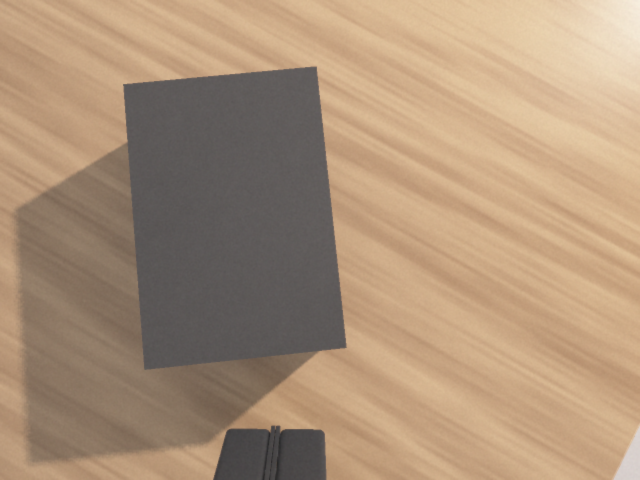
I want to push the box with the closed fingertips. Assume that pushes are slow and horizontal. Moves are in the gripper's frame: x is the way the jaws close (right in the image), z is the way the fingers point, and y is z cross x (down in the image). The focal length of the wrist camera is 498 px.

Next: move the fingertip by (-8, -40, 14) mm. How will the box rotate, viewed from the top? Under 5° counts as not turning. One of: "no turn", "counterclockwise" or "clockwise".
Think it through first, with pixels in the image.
The push goes from (275, 457) to (252, 320).
In the image, it goes mostly up.
The center of mass is at (241, 221). Projected to the push's height, it's at (235, 215).
The push's line passes through the center of mass.
Pushing up, through the center of mass, slides it with almost no turn.
Answer: no turn

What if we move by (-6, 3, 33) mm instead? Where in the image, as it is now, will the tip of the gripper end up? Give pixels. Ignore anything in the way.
(266, 405)

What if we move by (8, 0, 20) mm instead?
(302, 419)
